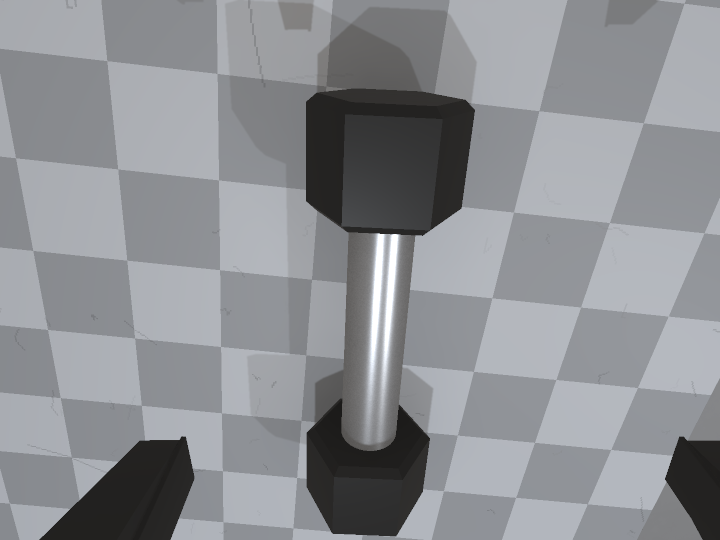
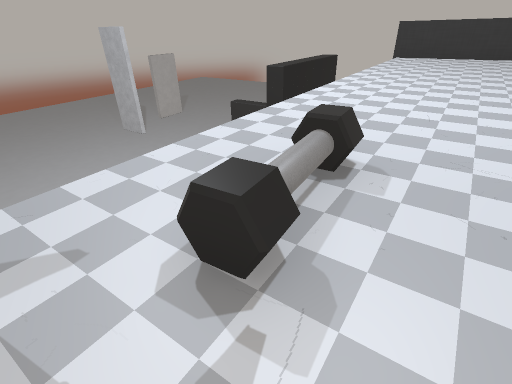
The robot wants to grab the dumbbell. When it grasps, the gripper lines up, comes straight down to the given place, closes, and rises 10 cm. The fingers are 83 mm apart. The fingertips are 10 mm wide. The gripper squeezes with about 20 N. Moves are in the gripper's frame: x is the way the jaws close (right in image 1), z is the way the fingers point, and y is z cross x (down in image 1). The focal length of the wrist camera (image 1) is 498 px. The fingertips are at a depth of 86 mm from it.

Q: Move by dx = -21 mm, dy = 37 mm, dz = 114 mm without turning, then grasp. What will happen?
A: It's held firmly, and lifts cleanly.

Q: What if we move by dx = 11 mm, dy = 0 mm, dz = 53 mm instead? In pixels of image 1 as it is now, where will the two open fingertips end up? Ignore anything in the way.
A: (292, 307) and (601, 305)

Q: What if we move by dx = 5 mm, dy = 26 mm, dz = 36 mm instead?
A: (271, 424) and (590, 424)

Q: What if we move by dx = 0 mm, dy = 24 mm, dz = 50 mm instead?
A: (260, 386) and (552, 385)

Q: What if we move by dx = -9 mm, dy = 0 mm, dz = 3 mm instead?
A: (144, 443) and (607, 443)
